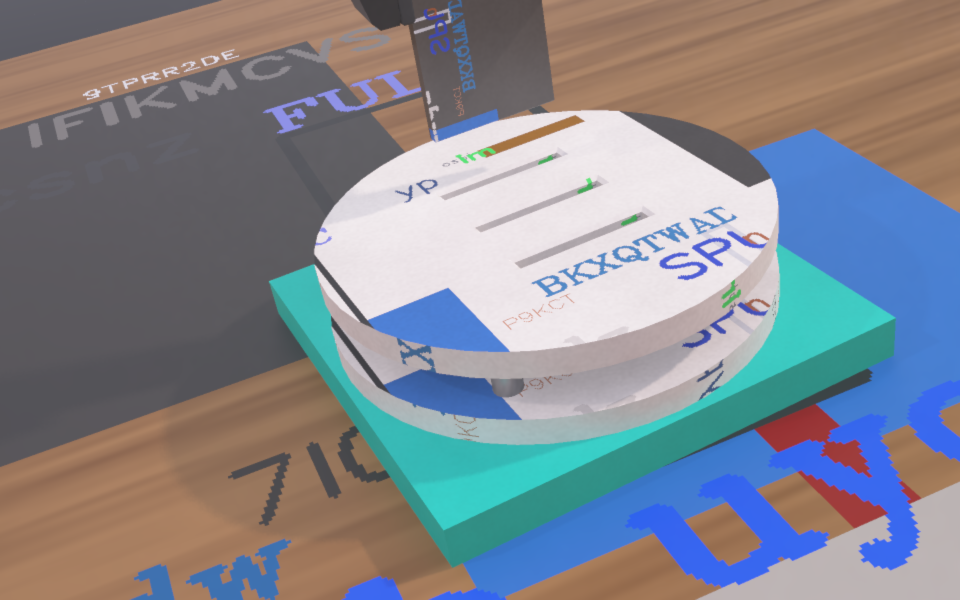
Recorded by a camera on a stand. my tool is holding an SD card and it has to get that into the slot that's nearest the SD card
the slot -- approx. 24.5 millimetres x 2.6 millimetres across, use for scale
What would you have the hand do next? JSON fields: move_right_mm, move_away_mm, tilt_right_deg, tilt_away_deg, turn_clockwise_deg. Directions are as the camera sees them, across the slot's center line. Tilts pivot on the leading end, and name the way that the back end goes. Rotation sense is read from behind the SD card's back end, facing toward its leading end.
{"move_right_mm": 0.0, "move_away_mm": 0.0, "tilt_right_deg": 0, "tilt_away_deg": 0, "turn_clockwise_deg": 0}
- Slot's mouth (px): (502, 173)
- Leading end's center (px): (493, 119)
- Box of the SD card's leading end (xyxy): [430, 97, 554, 143]
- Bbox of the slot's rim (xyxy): [439, 149, 563, 198]
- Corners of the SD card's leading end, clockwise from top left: (430, 139), (548, 97), (554, 100), (435, 143)
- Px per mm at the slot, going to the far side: 2.5
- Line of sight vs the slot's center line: 62.6°
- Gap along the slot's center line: 10.8 mm
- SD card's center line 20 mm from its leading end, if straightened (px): (476, 12)
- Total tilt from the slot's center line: 0.0°
